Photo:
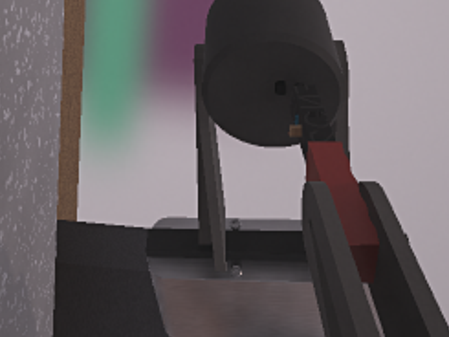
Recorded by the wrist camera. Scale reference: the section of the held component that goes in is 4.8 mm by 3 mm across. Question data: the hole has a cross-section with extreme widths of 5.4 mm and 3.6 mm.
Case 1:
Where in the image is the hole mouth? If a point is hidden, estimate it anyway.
(280, 88)

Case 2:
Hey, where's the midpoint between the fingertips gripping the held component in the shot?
(334, 195)

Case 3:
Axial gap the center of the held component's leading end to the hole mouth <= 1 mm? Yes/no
Yes

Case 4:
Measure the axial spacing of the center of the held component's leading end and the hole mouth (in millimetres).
0.3 mm

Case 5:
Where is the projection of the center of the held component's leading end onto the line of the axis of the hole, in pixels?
(280, 88)

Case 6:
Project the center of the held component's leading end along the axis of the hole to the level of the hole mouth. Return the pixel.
(298, 88)

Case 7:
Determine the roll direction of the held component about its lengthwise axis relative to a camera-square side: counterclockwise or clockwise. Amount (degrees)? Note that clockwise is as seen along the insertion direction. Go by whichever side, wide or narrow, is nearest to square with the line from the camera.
Can't tell exactly from this view: somewhere between 32.0° clockwise and 1.0° counterclockwise. I'd look again from closer, or from another side.

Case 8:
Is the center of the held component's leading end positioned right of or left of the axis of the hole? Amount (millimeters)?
Right, 5.1 mm

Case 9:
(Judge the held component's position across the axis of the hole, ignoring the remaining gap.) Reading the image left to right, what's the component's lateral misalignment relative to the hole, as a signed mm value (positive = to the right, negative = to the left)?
+5.1 mm

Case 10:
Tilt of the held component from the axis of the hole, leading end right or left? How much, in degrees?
Left, 5.9°

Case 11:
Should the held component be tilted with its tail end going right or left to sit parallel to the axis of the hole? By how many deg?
Left, 5.9°

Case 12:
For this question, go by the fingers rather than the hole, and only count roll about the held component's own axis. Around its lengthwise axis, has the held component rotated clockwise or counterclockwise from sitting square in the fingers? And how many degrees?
Unclear from this view: probably between 7.0° clockwise and 25.0° counterclockwise. A closer look or another angle would help.

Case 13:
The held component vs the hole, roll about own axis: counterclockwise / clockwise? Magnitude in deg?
Unclear from this view: probably between 12.0° clockwise and 21.0° counterclockwise. A closer look or another angle would help.

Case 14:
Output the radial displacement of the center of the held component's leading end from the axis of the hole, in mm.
5.2 mm
